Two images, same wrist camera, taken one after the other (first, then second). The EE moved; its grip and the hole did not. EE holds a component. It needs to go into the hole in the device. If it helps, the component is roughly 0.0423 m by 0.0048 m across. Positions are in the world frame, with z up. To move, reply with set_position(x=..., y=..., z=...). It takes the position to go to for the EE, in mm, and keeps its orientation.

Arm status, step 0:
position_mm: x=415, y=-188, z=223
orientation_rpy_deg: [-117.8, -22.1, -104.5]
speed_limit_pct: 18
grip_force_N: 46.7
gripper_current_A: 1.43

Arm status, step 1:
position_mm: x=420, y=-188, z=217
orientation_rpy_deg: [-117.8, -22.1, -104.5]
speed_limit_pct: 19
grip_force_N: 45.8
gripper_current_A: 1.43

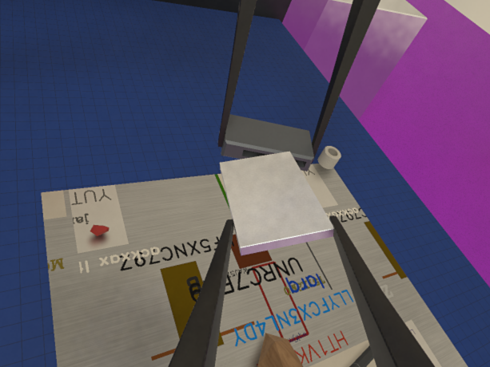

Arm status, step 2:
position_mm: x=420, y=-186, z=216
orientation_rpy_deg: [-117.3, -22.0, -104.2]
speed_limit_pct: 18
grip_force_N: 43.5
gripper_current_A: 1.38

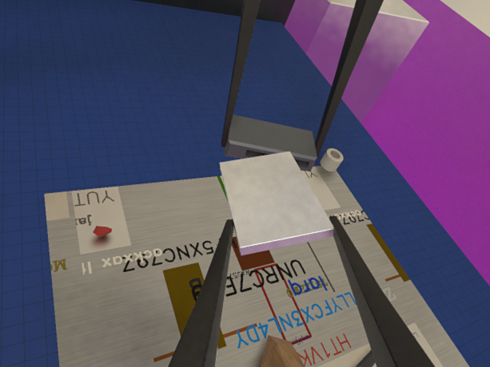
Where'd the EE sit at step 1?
x=420, y=-188, z=217
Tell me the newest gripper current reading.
1.38 A
